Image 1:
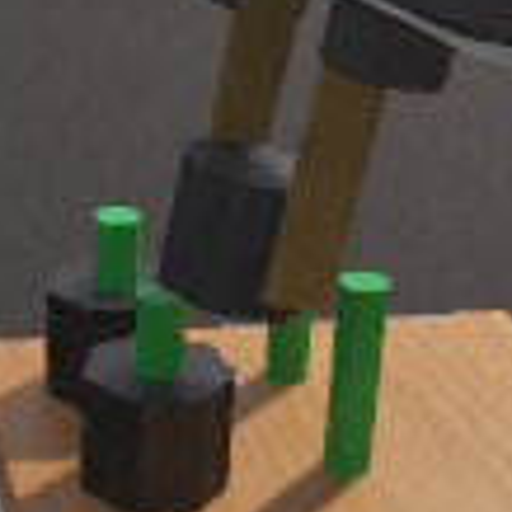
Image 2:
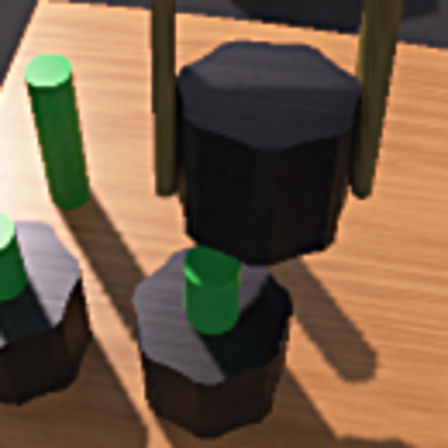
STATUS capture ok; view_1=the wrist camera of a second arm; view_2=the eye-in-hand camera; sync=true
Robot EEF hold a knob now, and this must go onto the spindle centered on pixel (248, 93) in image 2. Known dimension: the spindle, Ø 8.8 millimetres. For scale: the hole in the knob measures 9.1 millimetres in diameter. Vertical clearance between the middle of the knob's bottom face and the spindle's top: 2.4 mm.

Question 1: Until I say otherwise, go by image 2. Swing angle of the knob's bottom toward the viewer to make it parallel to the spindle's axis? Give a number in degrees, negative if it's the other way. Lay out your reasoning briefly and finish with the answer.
Bottom at (260,206)
20 mm back along its center line: (268,102)
If it were straight, that would be at (267,119)
The difference has a component of 18.7 px away from the viewer
At about 5.23 px/mm, that's 18.7 / 5.23 = 3.6 mm
Its rear end leans asin(3.6 / 20) = 10° that way, so its bottom points toward the viewer
Final answer: -10
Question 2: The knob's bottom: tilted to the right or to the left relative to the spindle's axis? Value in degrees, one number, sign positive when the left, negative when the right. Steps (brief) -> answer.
Bottom at (260,206)
20 mm back along its center line: (268,102)
If it were straight, that would be at (267,119)
The difference has a component of 0.4 px to the right
At about 7.17 px/mm, that's 0.4 / 7.17 = 0.1 mm
Its rear end leans asin(0.1 / 20) = 0° that way
Final answer: 0
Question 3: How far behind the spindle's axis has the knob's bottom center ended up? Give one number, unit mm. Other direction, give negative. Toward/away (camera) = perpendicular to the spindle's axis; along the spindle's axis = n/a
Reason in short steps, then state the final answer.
Image 2: bottom at (260,206), spindle at (248,93)
Image 1: bottom at (231,290), spindle at (364,281)
Let g be the gap along the axis, d the offset away from image 2's camera, and s the offset to the right in image 2
s ≈ 3.1 mm
In image 2 it looks -17.4 mm out along the axis: 0.69 g + 0.72 d - 0.01 s = -17.4
In image 1 it looks -21.7 mm across the axis (right is positive): 0.88 d + 0.47 s = -21.7
Solving: g = 2.3 mm, d = -26.3 mm
Final answer: -26.3
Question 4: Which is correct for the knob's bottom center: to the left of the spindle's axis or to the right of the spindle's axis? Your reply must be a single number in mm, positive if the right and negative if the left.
+3.1
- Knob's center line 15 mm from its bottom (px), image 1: (251,206)
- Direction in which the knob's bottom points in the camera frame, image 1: [-0.20, 0.93, 0.32]
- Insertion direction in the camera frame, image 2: [0.02, 0.50, 0.87]
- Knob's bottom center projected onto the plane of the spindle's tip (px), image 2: (260,215)
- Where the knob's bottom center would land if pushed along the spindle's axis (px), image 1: (230,303)
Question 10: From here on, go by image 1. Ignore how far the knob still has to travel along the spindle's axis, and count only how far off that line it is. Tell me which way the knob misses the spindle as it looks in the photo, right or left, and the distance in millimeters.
Left, 22.3 millimeters
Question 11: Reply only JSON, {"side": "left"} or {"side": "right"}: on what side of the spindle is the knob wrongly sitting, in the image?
{"side": "left"}
